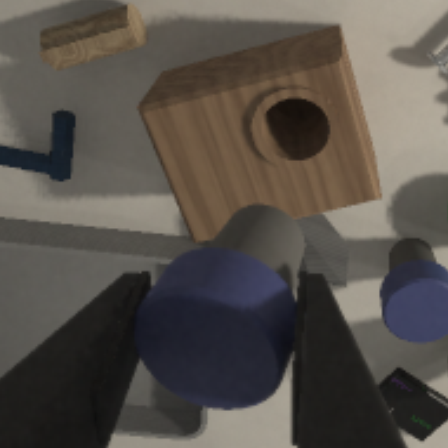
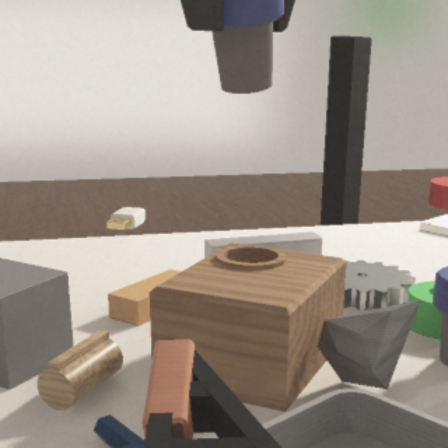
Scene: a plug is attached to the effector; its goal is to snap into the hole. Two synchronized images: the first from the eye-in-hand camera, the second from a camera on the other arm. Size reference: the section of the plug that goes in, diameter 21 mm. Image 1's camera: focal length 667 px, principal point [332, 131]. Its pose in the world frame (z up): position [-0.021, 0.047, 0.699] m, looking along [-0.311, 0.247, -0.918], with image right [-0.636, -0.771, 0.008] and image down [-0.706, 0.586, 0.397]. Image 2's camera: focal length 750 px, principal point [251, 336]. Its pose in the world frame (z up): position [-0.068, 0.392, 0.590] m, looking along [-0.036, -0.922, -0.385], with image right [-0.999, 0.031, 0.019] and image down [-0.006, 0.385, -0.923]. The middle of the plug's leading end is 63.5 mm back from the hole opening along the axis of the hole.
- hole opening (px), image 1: [295, 129]
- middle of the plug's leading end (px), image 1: [265, 238]
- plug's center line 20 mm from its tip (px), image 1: [235, 296]
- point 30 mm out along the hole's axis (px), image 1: [291, 173]
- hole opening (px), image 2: [251, 254]
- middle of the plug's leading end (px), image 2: [246, 85]
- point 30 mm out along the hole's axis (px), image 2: [252, 178]
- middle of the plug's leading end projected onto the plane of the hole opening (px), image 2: [244, 256]
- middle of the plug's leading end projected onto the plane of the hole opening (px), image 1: [282, 128]

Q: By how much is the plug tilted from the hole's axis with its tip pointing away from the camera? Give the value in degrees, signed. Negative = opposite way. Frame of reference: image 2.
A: 12

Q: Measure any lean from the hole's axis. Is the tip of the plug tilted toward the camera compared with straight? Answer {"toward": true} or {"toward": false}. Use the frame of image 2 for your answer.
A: {"toward": false}

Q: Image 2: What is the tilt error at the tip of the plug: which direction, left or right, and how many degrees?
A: Right, 5°

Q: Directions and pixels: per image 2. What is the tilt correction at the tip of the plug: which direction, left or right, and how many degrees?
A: Left, 5°

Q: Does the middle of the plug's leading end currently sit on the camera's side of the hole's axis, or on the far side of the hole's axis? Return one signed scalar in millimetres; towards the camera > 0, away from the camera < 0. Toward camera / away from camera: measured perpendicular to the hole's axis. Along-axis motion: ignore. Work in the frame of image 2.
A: 3

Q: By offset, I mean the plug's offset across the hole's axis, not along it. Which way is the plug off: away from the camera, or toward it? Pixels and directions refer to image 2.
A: toward
